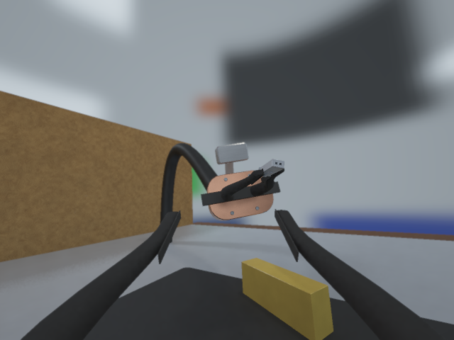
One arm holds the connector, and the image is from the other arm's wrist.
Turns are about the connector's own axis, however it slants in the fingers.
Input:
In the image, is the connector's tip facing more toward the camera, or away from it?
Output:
toward
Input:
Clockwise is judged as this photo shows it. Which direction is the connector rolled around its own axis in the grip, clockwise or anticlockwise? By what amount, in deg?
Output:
clockwise, 18 degrees
